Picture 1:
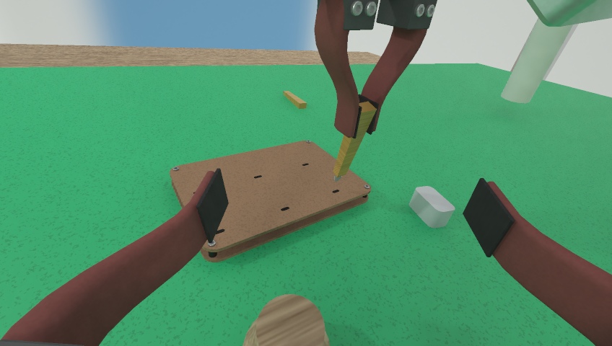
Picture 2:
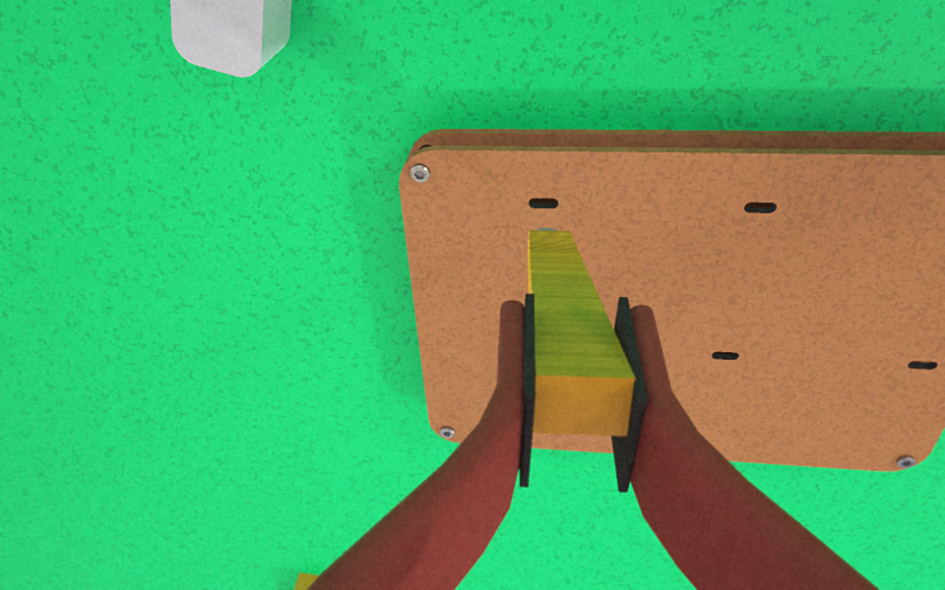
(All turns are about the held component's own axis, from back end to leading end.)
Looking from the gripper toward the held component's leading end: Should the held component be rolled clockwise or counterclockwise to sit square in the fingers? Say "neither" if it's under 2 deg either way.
neither
